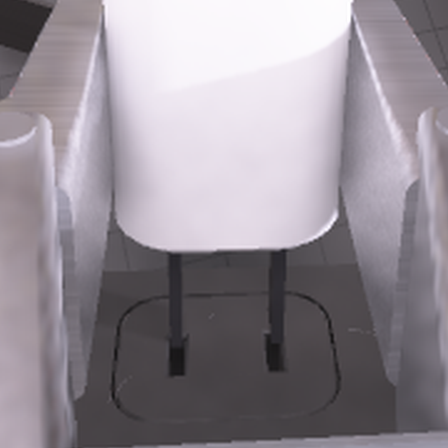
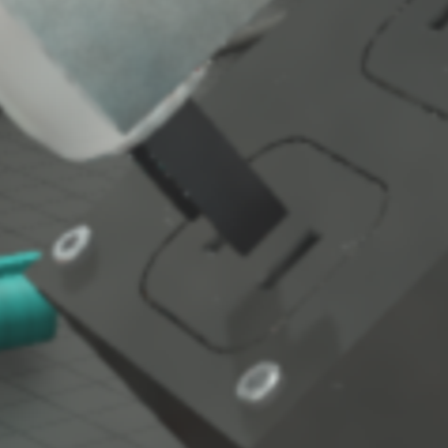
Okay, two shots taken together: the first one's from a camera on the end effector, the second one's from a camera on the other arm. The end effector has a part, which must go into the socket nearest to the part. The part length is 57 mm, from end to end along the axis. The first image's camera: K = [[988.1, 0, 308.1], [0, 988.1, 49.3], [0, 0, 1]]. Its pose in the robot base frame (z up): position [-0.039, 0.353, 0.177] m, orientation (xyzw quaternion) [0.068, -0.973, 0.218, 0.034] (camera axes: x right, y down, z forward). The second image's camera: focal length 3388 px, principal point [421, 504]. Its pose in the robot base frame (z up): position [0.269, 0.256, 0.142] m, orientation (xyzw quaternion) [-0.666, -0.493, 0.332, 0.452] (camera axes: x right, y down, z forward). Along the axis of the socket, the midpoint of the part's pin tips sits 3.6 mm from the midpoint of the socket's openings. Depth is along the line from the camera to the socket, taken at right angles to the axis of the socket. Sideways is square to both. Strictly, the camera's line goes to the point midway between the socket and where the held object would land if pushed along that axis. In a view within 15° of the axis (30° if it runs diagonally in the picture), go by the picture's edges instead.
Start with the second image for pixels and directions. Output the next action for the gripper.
It's lined up and straight, so slide it straight in.
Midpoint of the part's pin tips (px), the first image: [226, 330]
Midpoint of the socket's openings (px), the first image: [226, 352]
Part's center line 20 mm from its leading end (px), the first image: [227, 202]
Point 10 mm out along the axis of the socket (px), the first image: [226, 292]
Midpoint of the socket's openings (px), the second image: [261, 242]
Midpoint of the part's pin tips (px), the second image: [238, 217]
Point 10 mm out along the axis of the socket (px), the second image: [200, 173]
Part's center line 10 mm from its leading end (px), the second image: [177, 148]
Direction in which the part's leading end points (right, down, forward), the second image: [0.56, 0.62, 0.55]
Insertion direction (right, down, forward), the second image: [0.55, 0.62, 0.55]
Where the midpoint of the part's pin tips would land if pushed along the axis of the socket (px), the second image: [260, 242]
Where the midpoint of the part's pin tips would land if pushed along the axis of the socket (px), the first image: [226, 351]
